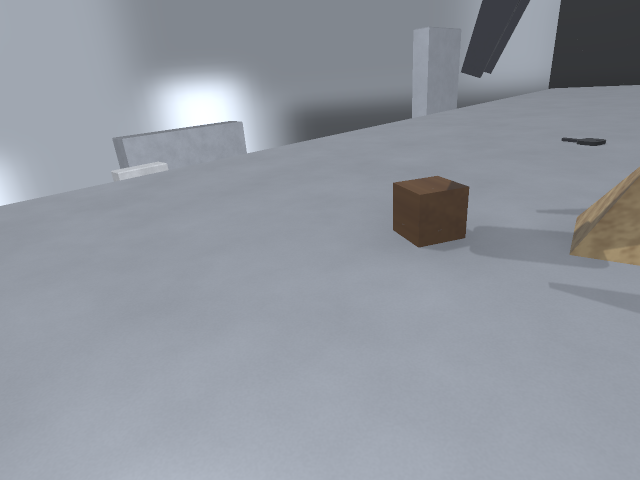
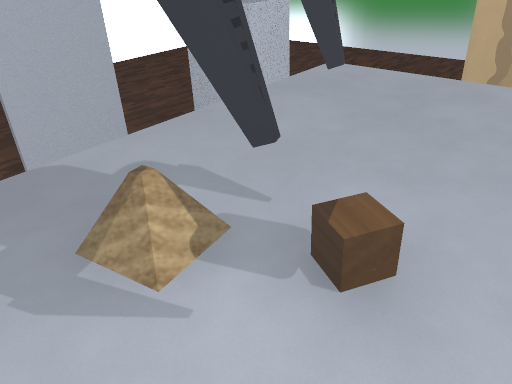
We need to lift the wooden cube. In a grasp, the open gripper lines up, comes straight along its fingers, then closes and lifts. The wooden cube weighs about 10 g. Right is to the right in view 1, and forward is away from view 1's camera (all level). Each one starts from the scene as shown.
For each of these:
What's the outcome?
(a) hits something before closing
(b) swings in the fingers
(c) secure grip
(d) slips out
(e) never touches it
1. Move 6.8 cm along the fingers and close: c
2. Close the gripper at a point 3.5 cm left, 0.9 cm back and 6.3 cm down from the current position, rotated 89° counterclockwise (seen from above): d
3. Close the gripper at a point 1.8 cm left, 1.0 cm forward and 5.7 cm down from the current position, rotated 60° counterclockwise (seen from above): c
